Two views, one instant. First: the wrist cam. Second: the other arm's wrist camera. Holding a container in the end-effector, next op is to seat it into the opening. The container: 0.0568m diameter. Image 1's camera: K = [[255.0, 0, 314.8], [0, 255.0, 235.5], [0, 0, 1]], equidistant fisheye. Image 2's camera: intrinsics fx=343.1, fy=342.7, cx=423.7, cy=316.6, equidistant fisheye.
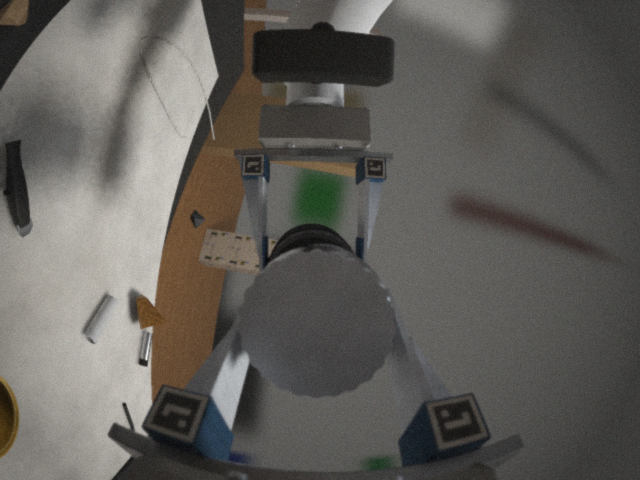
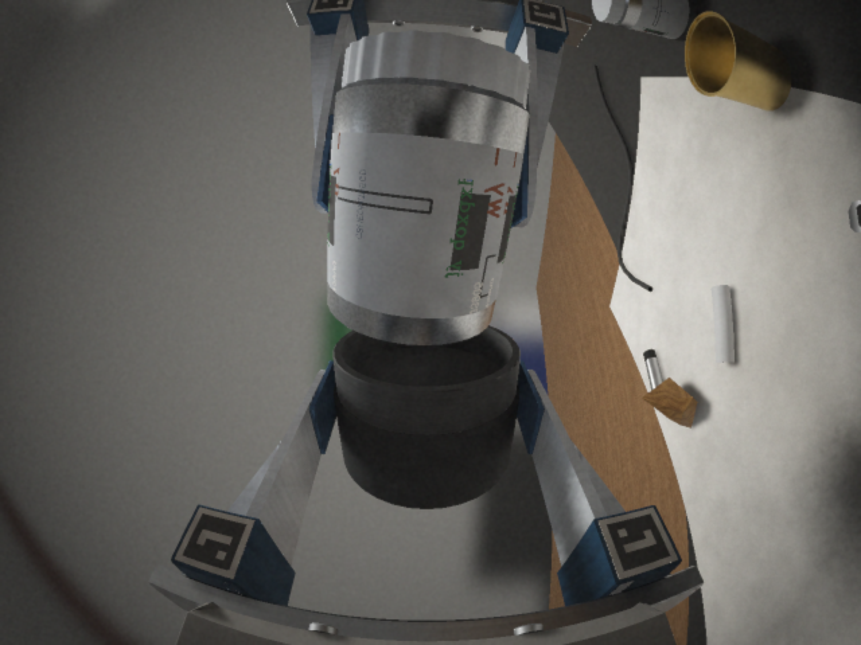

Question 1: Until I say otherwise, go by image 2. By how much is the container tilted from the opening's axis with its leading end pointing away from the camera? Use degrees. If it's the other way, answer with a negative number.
10
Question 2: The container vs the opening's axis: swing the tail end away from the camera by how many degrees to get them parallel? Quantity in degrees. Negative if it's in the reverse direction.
10
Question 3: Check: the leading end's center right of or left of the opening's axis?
left
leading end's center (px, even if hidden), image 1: [323, 288]
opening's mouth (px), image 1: [313, 280]
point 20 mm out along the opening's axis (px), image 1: [314, 290]
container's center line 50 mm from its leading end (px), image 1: [319, 308]
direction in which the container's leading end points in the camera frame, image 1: [0.06, 0.02, 1.00]
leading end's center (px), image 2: [410, 305]
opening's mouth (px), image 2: [426, 344]
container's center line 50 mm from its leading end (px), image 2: [426, 157]
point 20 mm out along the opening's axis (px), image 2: [426, 290]
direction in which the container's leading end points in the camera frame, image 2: [-0.11, 0.88, 0.47]
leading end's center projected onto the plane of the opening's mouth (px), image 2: [410, 343]
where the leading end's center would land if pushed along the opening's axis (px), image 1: [321, 281]
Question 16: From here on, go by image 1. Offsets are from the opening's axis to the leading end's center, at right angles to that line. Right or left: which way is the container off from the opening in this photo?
It's off to the right.
